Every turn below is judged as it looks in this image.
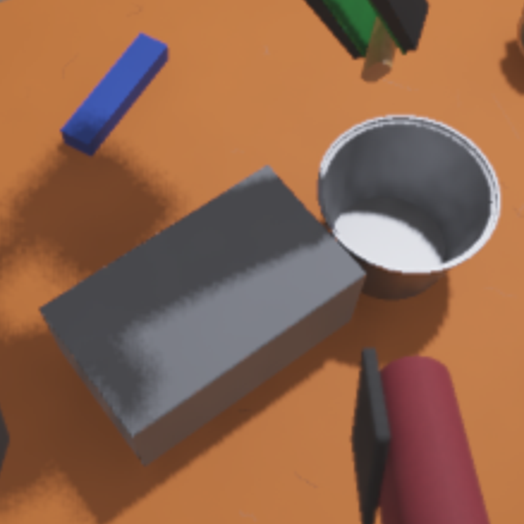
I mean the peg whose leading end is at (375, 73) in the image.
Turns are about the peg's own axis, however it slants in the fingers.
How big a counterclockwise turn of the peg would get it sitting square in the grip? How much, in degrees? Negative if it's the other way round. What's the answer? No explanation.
-28.9

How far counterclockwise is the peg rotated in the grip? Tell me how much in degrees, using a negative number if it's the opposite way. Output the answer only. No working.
28.9
